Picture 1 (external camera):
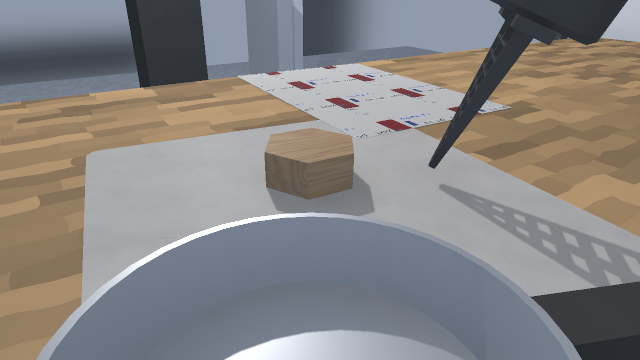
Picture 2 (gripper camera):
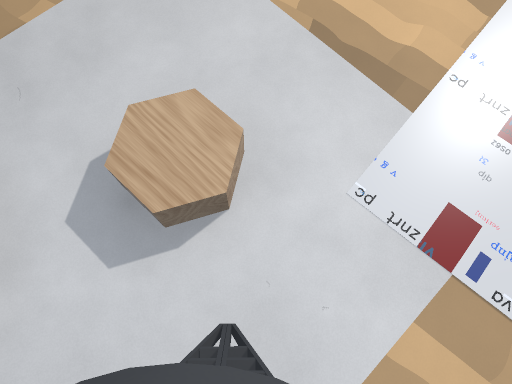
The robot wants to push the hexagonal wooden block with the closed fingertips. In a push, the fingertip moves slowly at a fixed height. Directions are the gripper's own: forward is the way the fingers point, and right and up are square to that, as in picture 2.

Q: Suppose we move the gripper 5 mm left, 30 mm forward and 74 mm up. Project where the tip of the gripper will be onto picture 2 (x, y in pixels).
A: (219, 163)

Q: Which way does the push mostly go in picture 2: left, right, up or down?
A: up

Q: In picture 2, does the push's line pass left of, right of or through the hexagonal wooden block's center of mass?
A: Right of it

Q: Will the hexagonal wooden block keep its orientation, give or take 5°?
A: No.
